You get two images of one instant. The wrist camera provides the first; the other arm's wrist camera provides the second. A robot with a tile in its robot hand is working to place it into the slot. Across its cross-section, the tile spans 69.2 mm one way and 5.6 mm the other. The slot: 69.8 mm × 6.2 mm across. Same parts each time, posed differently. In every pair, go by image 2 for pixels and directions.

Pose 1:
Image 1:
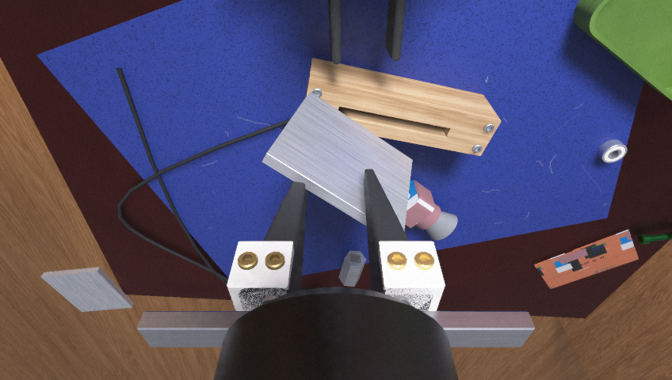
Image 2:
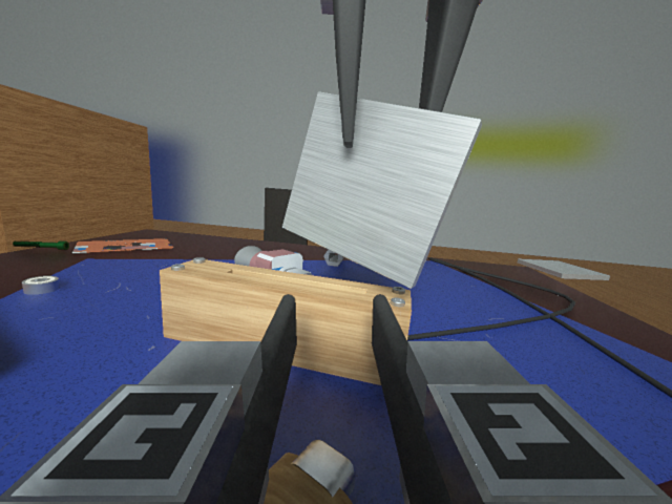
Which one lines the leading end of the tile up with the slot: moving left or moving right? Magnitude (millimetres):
left, 21.4 mm
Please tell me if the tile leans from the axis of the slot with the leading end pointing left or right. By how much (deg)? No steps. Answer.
left, 12.8°
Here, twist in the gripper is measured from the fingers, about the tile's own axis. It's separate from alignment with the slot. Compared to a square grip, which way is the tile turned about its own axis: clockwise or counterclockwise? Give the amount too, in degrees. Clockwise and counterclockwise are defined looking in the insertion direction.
clockwise, 30.9°

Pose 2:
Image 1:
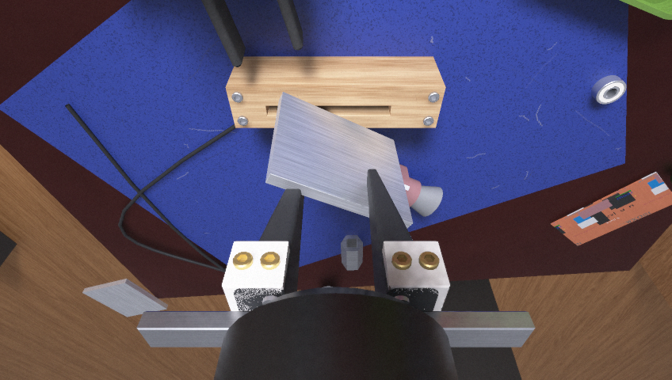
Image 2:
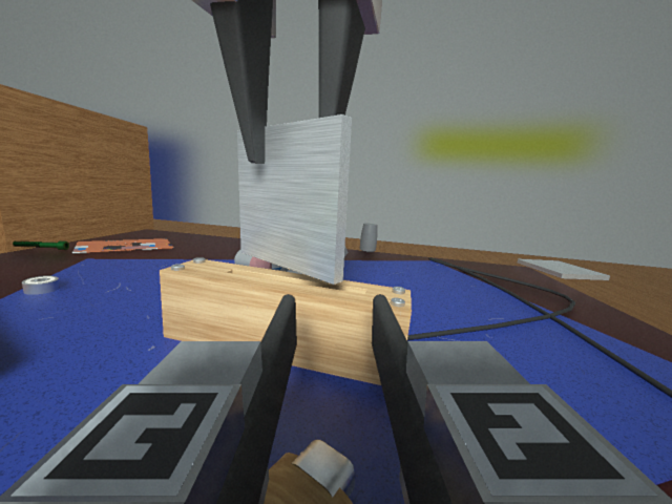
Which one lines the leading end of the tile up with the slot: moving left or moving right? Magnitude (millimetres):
right, 4.7 mm
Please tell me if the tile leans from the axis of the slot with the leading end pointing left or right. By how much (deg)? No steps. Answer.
right, 1.9°
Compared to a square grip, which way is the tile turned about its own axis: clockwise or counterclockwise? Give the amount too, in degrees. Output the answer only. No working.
clockwise, 27.8°

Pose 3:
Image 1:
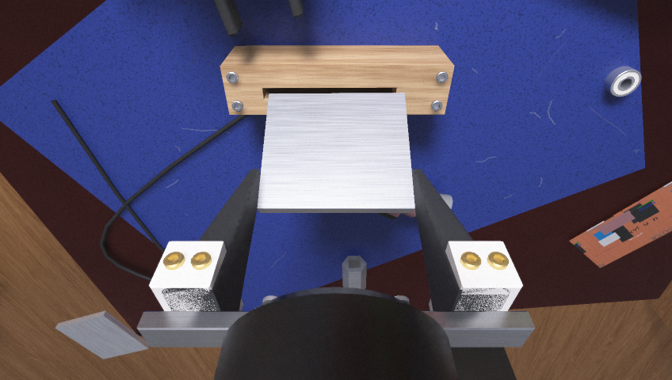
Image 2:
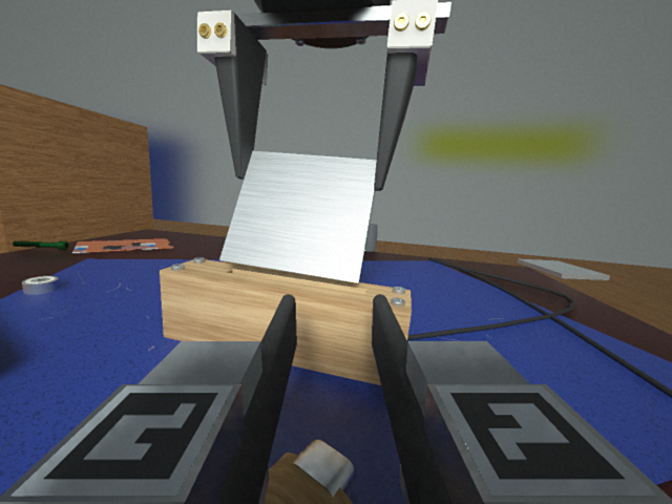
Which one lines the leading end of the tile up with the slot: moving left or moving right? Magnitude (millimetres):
right, 3.5 mm
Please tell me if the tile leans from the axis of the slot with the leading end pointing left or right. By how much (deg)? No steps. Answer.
left, 10.6°
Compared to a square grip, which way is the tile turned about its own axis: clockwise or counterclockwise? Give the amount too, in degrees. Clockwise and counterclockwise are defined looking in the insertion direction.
counterclockwise, 1.0°
